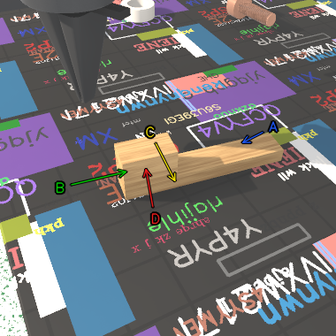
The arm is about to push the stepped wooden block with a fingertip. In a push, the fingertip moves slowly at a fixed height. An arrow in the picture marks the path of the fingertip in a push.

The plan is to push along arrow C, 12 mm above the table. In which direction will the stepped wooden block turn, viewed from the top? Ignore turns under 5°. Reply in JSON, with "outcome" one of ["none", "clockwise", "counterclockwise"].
{"outcome": "counterclockwise"}
